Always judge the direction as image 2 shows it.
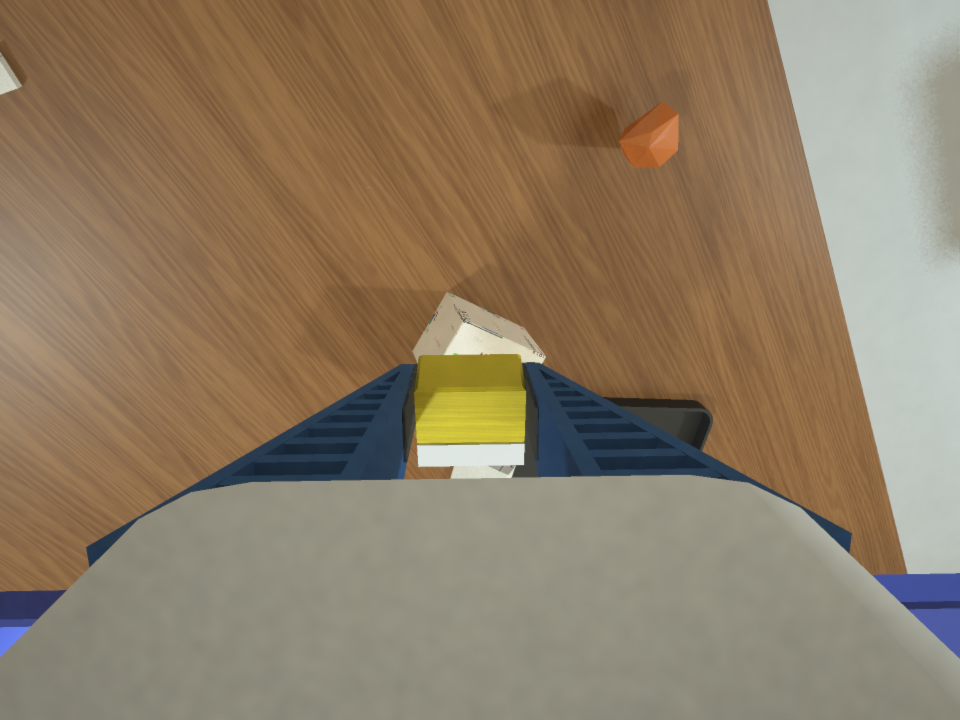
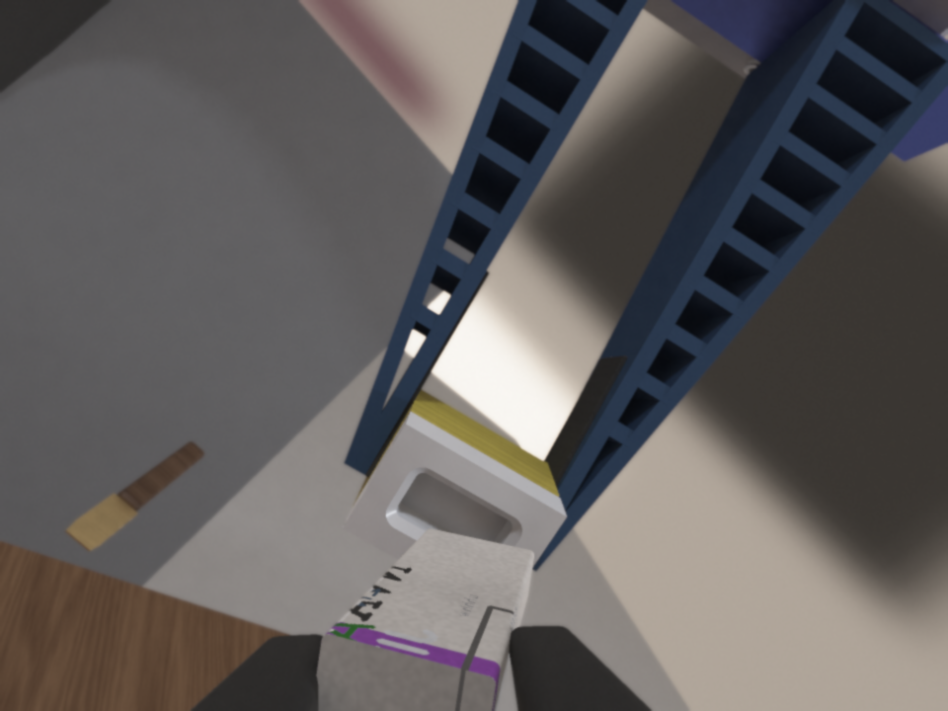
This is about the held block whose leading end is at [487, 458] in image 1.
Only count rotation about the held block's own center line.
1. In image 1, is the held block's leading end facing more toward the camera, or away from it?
toward
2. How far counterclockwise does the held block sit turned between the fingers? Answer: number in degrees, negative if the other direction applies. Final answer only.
-9.6
